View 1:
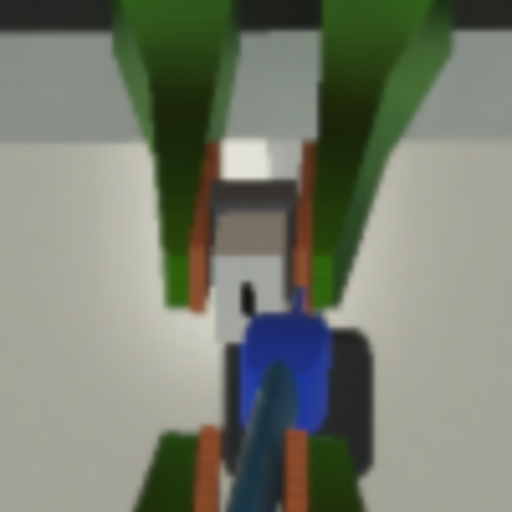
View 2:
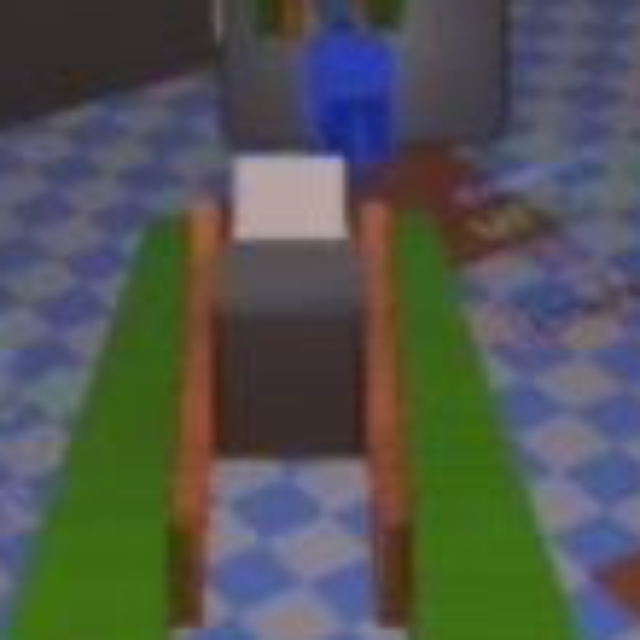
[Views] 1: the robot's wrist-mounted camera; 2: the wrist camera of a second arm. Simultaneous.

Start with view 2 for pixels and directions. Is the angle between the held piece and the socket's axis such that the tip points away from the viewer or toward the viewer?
toward

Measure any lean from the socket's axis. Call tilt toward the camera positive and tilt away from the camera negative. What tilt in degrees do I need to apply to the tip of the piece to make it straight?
-6°

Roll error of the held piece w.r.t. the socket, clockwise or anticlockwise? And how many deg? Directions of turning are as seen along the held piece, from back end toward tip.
Can't tell exactly from this view: somewhere between 7° clockwise and 27° anticlockwise. A closer look or another angle would help.

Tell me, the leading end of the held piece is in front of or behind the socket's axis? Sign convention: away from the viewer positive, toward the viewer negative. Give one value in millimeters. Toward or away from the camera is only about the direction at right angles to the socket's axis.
9.6

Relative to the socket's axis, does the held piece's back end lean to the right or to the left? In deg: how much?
left, 3°

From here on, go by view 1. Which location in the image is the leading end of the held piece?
(301,302)

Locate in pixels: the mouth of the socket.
(248,299)

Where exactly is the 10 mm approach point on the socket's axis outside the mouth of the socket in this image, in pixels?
(244,334)

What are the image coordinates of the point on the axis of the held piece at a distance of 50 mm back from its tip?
(259,479)

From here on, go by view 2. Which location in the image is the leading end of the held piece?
(368,185)

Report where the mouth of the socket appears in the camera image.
(289,216)

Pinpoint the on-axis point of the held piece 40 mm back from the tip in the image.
(337,29)

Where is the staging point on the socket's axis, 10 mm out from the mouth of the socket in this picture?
(289,156)

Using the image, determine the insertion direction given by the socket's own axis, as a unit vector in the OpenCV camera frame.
[0.02, 0.37, -0.93]

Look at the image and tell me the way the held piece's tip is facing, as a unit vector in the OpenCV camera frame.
[0.08, 0.27, -0.96]

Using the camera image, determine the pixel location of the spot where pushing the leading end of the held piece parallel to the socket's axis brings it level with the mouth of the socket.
(375,304)

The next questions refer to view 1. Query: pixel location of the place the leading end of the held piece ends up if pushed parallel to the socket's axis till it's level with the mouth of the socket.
(305,234)
